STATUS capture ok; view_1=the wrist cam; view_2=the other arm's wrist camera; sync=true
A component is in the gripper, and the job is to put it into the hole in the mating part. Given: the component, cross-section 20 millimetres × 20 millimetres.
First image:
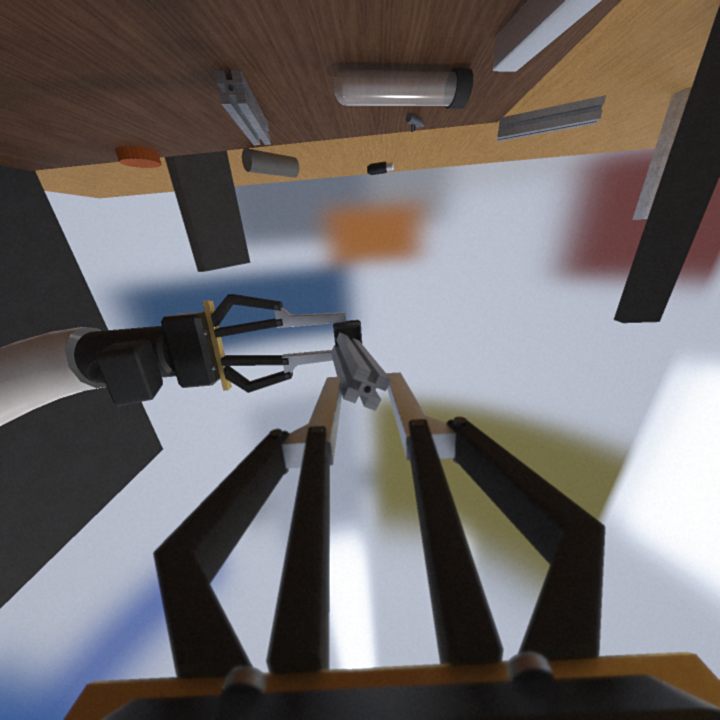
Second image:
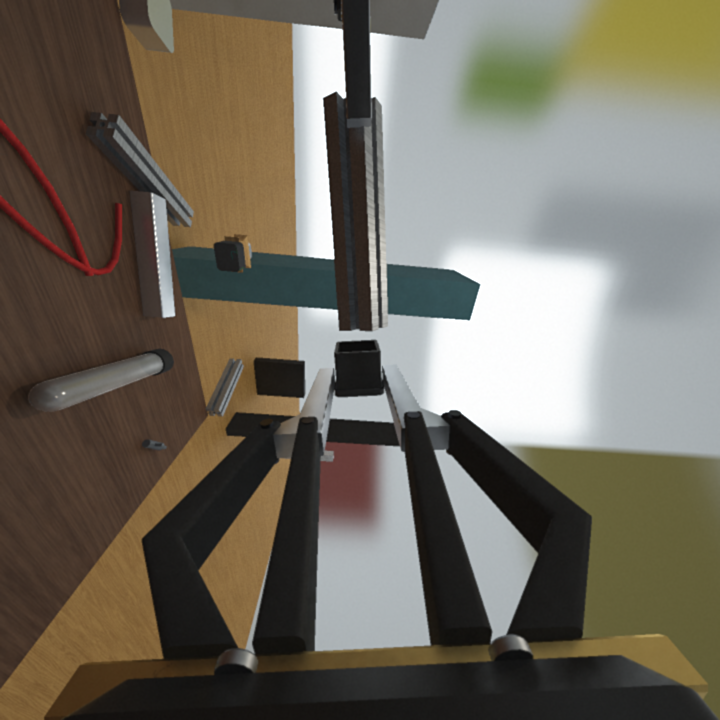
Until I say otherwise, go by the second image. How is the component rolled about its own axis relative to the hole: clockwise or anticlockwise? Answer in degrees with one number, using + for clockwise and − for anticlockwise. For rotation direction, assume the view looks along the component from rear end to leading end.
30
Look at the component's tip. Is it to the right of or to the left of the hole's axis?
Right
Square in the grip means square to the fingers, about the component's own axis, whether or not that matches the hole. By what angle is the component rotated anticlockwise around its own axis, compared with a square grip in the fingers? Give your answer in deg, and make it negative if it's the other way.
-30
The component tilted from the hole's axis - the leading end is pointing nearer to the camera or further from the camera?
Nearer
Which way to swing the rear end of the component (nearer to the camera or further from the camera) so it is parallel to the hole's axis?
Nearer
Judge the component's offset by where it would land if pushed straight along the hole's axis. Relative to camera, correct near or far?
Far
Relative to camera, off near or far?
Near
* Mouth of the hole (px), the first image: (348, 339)
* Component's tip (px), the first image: (345, 346)
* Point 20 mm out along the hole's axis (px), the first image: (349, 343)
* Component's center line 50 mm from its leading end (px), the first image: (353, 361)
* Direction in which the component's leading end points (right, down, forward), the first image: [-0.16, -0.27, 0.95]
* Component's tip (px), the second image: (364, 328)
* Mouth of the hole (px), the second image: (357, 345)
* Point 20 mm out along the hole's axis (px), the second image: (355, 311)
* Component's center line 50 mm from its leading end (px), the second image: (359, 229)
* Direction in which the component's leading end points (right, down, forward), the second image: [0.05, 0.97, 0.24]
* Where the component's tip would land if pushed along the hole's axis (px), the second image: (364, 347)
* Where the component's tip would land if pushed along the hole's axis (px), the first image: (345, 344)
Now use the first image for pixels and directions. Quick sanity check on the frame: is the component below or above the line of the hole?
Below
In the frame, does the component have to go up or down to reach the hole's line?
It has to go up in the frame.
